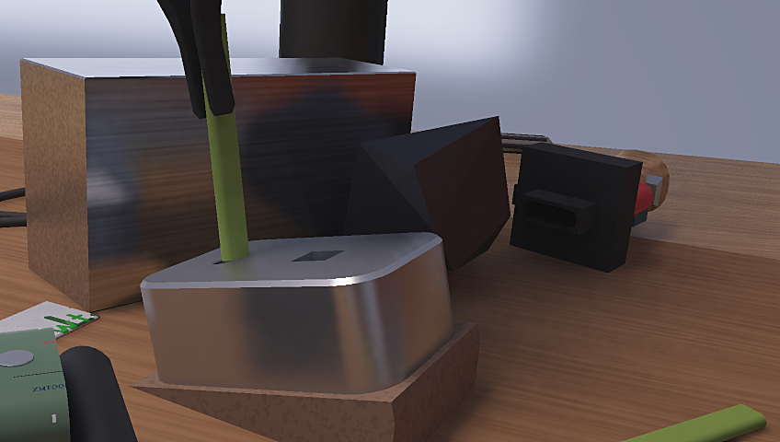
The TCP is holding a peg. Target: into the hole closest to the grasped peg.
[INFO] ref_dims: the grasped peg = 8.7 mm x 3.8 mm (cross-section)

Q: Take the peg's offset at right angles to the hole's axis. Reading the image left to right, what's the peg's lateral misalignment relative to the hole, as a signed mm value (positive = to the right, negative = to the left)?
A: +2 mm

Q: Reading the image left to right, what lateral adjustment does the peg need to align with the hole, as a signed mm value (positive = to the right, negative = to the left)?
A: -2 mm

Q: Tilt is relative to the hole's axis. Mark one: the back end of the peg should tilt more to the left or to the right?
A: left

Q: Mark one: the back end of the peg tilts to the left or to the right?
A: right

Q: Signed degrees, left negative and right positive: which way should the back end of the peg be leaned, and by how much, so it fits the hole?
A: -4°
